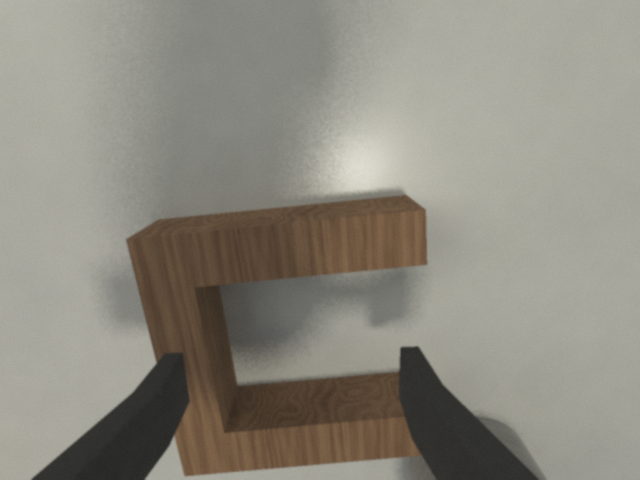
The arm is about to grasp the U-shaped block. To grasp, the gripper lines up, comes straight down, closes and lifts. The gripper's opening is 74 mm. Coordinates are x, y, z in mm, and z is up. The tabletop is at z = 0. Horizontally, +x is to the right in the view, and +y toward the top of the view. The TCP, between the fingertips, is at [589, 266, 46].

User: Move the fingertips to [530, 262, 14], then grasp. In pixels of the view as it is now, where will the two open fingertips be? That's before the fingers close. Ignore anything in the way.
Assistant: [72, 342] and [245, 337]

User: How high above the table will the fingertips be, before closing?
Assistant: 14 mm

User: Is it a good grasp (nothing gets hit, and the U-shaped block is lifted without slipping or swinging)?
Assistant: Yes.
